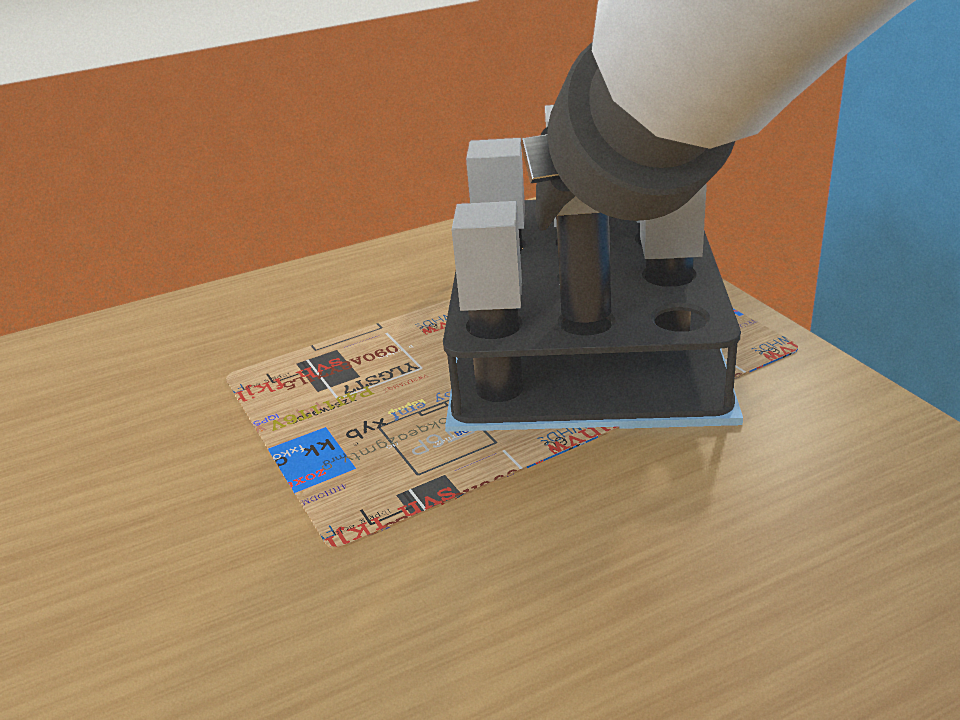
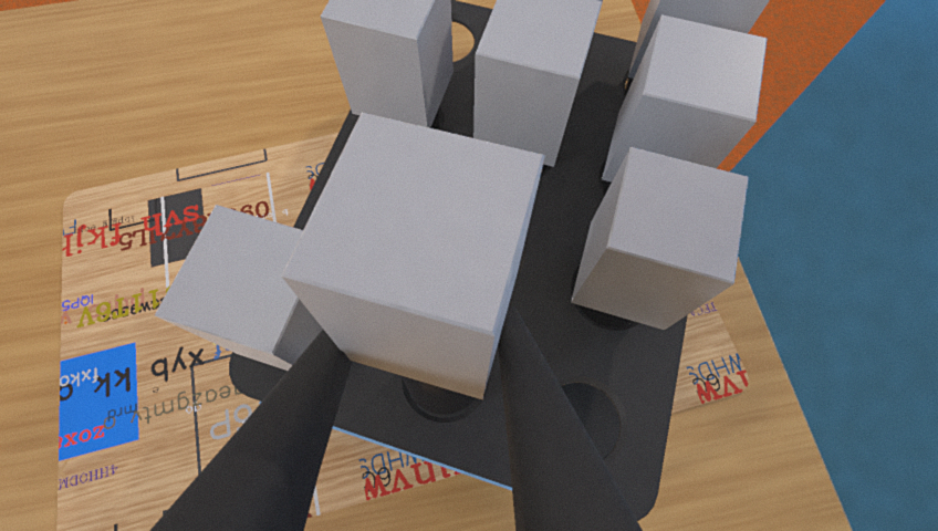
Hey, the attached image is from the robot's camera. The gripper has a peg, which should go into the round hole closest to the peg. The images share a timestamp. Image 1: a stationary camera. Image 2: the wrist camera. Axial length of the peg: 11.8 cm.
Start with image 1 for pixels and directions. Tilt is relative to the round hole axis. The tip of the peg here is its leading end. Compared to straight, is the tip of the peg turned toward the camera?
Yes
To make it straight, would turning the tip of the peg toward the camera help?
No
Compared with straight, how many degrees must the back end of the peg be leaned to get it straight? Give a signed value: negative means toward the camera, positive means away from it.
-4°
